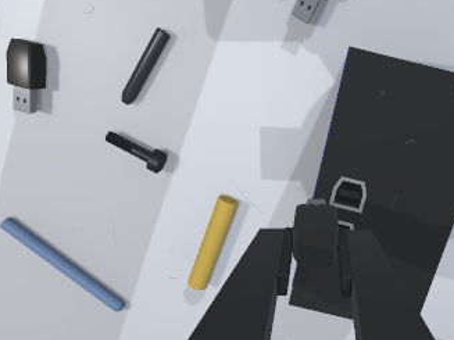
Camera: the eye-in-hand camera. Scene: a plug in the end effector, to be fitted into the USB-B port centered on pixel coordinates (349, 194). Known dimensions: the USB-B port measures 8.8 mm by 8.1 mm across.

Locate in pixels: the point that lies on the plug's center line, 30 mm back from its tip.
(315, 247)

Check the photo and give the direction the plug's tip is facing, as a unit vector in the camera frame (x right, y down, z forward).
[0.02, -0.41, 0.91]

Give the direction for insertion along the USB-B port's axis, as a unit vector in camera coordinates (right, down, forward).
[0.07, -0.37, 0.93]

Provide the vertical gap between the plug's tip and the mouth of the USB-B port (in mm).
0.5 mm

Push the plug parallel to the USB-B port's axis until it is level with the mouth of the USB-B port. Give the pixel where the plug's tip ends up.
(316, 208)

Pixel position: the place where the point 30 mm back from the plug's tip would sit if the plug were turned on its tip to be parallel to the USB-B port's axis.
(309, 242)

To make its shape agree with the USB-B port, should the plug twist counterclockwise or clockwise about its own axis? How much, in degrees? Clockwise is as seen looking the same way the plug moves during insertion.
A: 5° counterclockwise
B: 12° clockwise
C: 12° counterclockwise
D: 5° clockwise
B

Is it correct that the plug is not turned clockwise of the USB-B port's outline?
Yes

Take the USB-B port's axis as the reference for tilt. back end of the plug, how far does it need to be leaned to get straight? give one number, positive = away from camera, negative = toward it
-2°

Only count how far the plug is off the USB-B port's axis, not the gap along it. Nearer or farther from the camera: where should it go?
nearer

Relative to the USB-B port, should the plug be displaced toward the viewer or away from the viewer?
Toward the viewer
